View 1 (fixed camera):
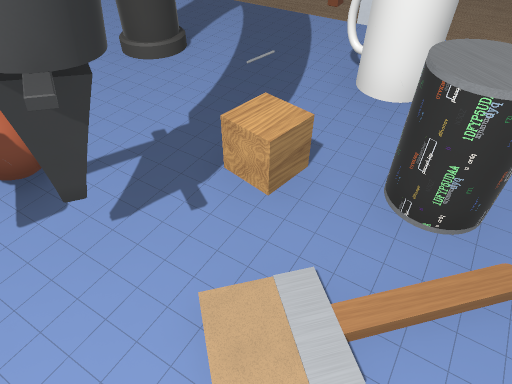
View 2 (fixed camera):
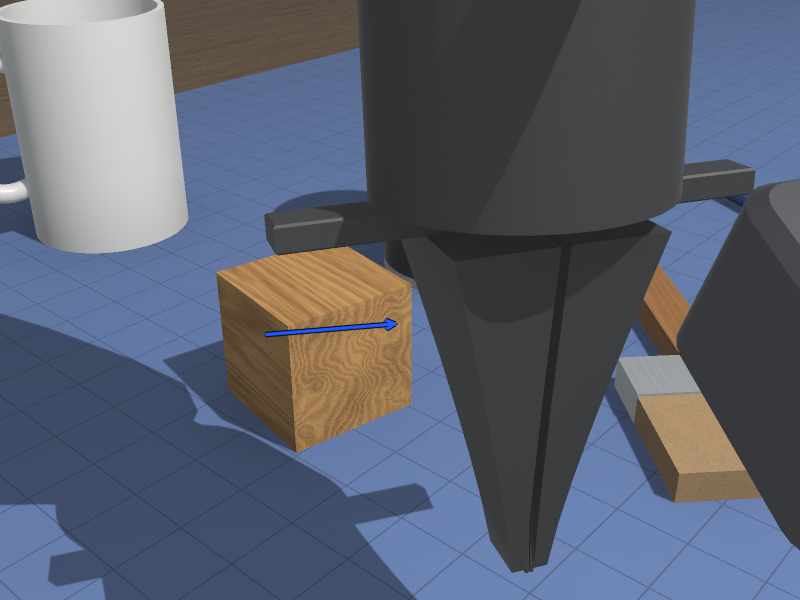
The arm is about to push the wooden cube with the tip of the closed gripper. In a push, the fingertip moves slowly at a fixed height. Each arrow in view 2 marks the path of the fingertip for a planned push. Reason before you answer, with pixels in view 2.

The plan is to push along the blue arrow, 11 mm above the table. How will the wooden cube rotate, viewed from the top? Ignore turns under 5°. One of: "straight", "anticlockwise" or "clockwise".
Center of mass: (315, 339)
Path: (266, 334) to (394, 323)
Looking along the push, its line passes 33 mm left of the center of mass.
Pushing on the left turns it clockwise.
Answer: clockwise
